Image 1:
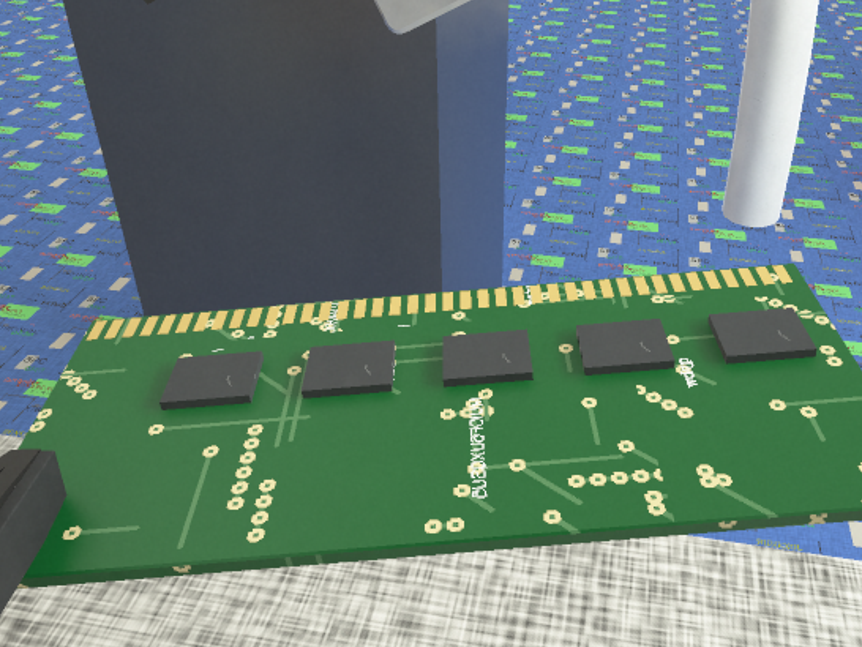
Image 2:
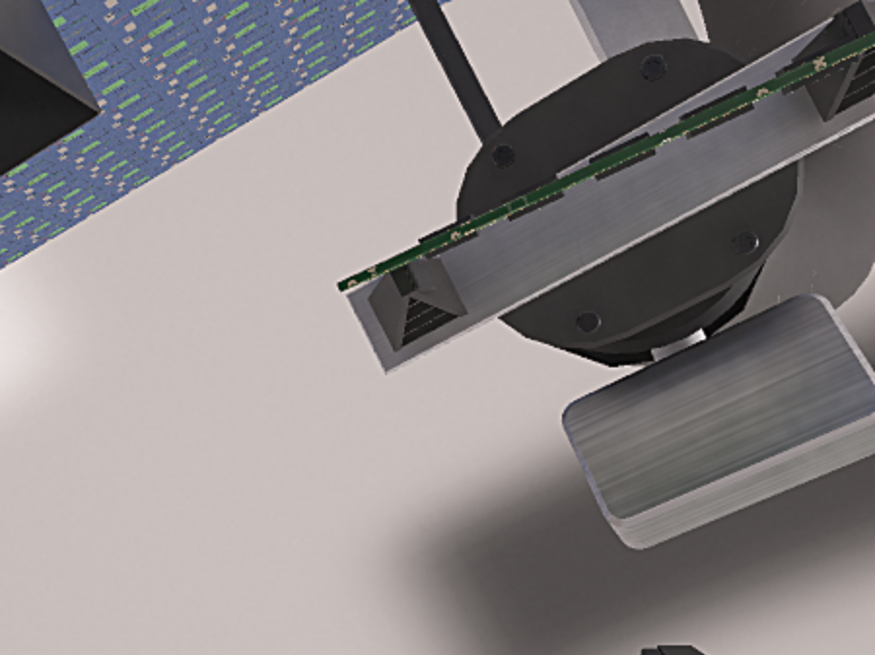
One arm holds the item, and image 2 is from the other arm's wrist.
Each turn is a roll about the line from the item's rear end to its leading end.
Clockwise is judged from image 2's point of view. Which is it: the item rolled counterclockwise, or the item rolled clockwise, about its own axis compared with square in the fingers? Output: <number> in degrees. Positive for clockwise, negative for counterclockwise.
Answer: 5
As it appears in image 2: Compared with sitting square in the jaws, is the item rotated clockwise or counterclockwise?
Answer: clockwise
